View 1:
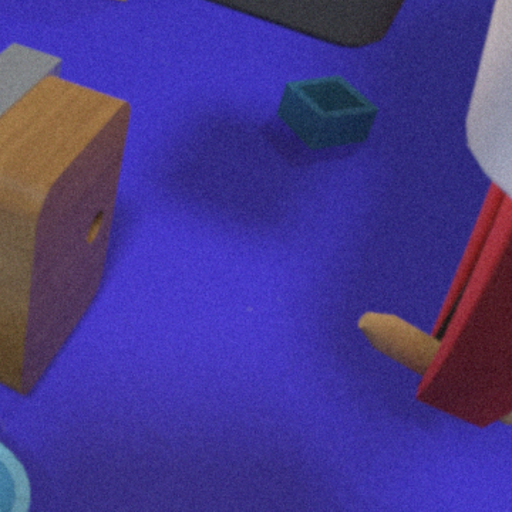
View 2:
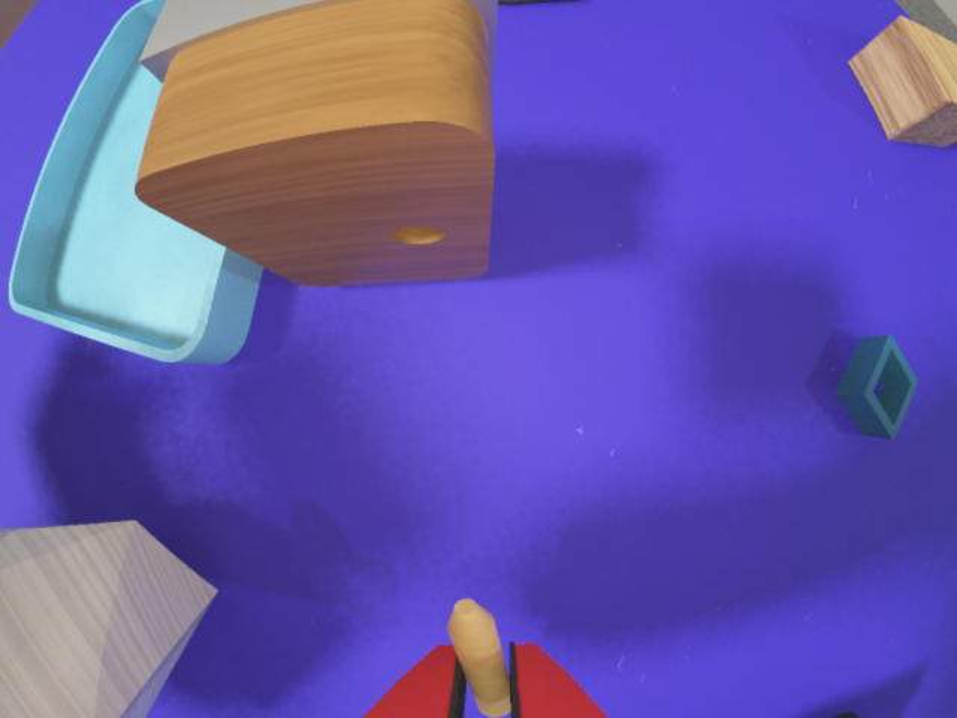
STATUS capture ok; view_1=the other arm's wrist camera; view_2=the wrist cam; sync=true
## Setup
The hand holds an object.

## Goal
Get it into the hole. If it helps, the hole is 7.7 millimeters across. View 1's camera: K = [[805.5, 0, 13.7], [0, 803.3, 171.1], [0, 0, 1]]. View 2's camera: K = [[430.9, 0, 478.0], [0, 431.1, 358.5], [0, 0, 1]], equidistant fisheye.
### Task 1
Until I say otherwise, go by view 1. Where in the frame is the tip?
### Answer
(363, 320)
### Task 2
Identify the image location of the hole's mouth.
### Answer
(95, 226)
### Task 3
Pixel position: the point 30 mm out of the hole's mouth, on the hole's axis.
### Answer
(231, 283)
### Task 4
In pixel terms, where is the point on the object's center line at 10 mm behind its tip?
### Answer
(410, 347)
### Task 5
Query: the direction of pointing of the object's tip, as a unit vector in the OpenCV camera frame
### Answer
[-0.86, -0.51, 0.05]
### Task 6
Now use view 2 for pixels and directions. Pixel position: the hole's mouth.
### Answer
(417, 235)
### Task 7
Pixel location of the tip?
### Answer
(465, 606)
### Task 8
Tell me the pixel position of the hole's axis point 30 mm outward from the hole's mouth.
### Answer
(422, 449)
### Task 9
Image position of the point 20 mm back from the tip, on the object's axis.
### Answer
(486, 673)
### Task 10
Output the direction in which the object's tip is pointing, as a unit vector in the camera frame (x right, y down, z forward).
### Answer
[-0.17, -0.95, -0.28]
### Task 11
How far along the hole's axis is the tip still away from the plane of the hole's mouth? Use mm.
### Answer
55 mm
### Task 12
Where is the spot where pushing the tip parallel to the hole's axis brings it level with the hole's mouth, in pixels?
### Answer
(451, 234)
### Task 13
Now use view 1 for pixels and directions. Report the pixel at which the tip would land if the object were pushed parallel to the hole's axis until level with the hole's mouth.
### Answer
(104, 214)
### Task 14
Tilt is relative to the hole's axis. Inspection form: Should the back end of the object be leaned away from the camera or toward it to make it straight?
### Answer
The back end should be leaned 18.7° toward the camera.
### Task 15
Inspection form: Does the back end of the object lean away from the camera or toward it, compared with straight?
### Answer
The back end leans 18.7° away from the camera.
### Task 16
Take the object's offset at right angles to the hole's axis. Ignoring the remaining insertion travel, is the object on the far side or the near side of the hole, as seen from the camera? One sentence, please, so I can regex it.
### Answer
It is on the far side.
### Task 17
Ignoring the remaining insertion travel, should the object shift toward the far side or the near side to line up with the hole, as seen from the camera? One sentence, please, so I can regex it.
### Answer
It should shift toward the near side.
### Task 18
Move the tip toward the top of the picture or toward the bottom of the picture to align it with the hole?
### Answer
Down
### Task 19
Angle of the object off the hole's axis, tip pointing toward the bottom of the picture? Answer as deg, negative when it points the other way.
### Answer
-8.1
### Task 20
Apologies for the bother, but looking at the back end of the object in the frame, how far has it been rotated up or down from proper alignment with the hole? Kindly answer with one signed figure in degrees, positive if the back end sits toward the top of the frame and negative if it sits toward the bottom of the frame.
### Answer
-8.1°
